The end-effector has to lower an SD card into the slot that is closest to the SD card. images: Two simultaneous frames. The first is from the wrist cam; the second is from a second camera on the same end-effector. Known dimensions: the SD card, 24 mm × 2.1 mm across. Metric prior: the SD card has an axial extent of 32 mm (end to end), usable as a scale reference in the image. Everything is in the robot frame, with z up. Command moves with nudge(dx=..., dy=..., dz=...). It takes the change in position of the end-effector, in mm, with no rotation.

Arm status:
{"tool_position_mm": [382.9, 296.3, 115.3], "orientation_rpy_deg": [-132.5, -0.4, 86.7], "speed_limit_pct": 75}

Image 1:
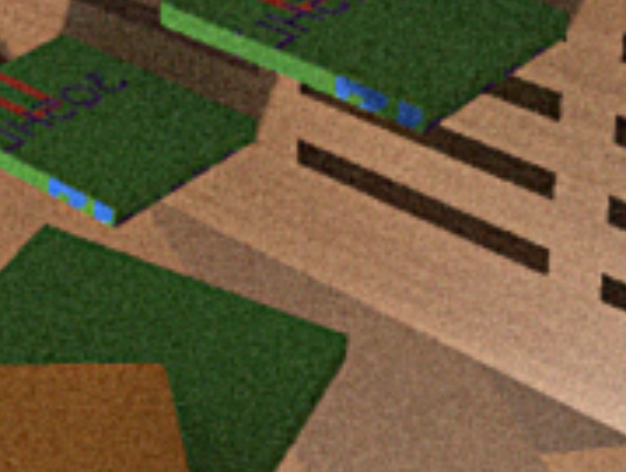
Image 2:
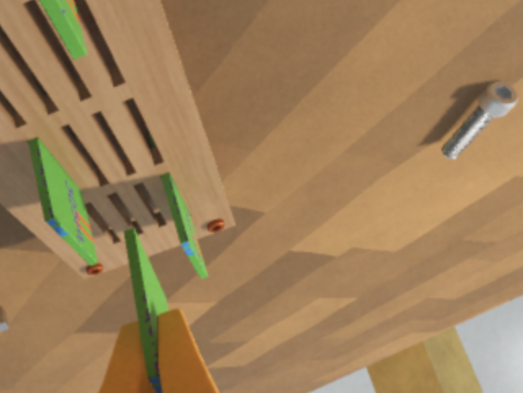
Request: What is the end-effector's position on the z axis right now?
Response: 115.3 mm

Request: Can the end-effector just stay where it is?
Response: nudge(dx=0.0, dy=0.0, dz=0.0)

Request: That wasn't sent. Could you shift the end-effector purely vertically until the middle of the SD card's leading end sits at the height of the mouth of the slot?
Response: nudge(dx=0.0, dy=0.0, dz=-29.9)
